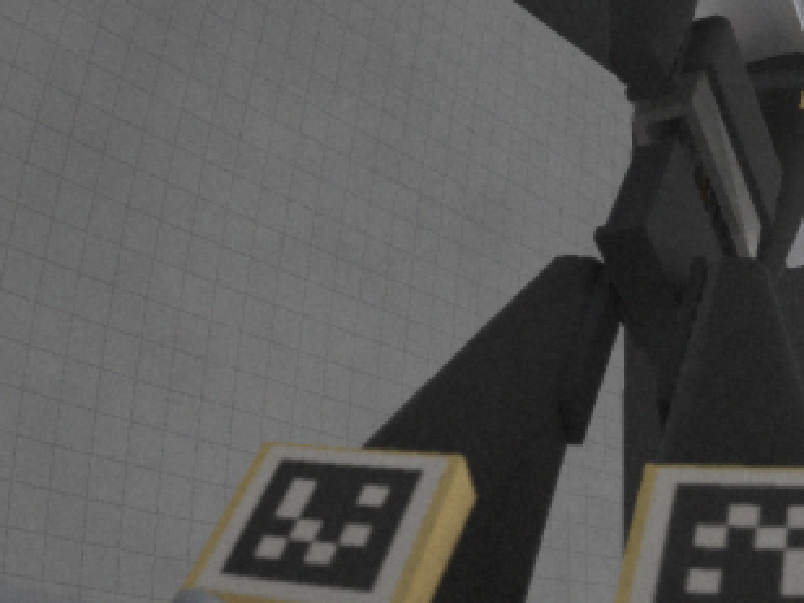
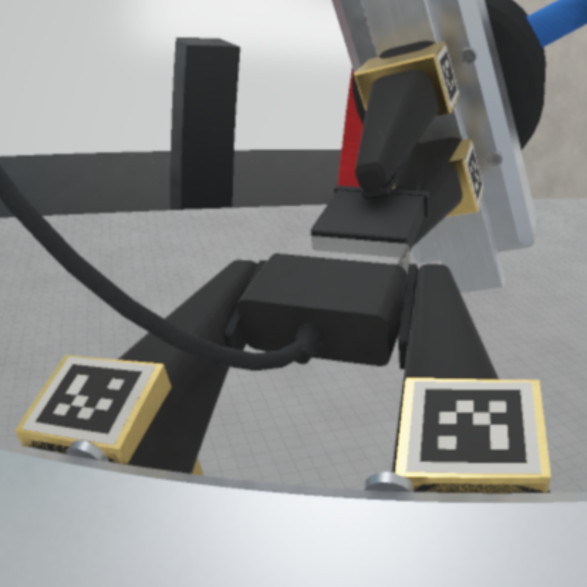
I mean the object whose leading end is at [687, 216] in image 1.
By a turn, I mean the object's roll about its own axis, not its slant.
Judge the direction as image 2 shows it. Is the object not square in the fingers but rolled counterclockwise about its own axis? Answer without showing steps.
No
